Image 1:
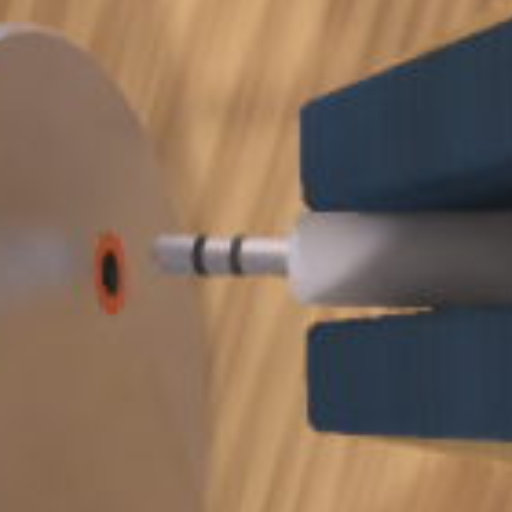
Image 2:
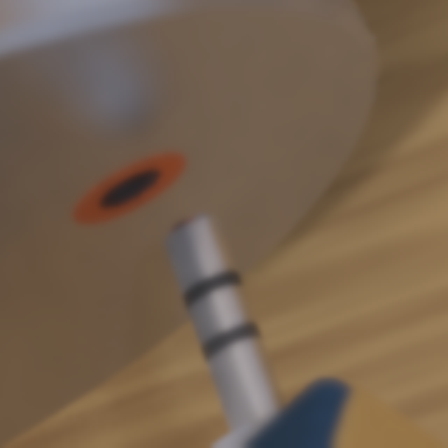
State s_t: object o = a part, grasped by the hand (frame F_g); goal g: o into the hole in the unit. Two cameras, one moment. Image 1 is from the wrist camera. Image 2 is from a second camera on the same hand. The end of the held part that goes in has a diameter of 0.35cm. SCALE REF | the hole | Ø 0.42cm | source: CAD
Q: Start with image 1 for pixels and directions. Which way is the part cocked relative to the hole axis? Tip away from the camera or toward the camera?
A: Away
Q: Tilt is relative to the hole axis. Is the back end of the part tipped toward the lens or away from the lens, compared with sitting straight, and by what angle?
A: Toward the lens, 4.5°
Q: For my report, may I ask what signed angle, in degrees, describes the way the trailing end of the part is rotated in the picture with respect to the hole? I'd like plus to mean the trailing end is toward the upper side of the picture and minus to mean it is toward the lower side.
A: -4.1°
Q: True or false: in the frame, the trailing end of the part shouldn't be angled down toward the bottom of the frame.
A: True
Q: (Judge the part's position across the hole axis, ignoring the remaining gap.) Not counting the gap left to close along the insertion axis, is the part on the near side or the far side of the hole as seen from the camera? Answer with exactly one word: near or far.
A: far
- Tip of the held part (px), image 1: [157, 254]
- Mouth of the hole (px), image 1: [110, 273]
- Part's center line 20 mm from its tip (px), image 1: [371, 258]
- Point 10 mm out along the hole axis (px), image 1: [215, 267]
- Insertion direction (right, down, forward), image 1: [-0.94, 0.02, 0.35]
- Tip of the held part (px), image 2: [188, 224]
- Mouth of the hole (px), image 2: [130, 188]
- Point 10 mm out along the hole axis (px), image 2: [197, 324]
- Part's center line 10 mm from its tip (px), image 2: [241, 371]
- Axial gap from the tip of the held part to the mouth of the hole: 4 mm
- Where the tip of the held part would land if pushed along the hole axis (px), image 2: [162, 171]
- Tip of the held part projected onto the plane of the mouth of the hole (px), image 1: [116, 256]
